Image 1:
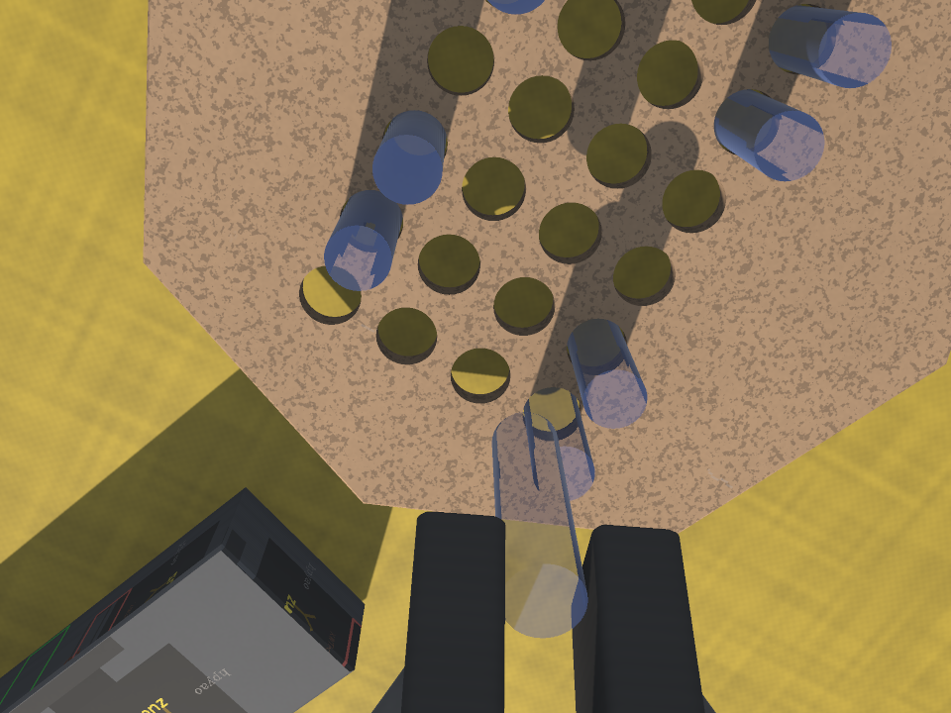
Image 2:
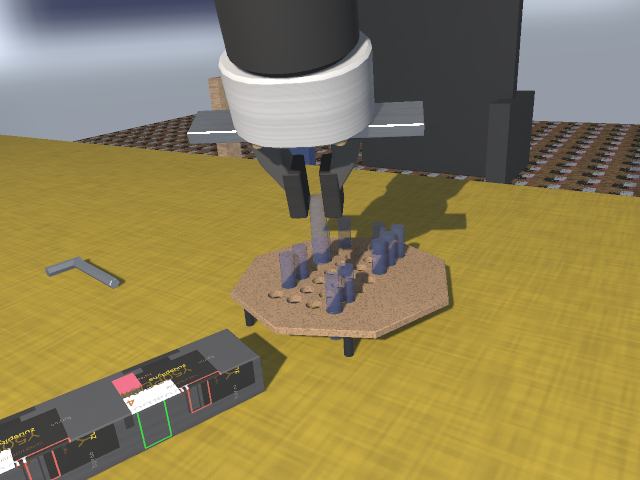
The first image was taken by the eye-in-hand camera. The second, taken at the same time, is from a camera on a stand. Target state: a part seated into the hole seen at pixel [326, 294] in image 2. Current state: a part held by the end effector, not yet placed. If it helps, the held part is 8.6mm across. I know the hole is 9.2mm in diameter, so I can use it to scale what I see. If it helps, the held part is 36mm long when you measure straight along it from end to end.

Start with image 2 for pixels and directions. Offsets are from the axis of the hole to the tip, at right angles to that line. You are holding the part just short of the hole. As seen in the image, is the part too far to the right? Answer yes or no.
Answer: No

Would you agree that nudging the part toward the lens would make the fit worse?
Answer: Yes
